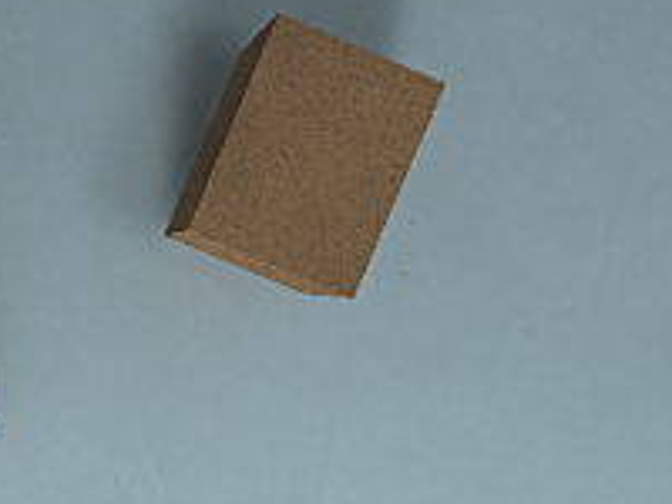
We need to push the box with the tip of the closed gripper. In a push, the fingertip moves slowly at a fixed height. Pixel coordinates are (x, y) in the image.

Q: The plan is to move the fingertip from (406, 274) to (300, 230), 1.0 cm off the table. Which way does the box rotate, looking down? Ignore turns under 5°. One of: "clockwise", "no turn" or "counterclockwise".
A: clockwise
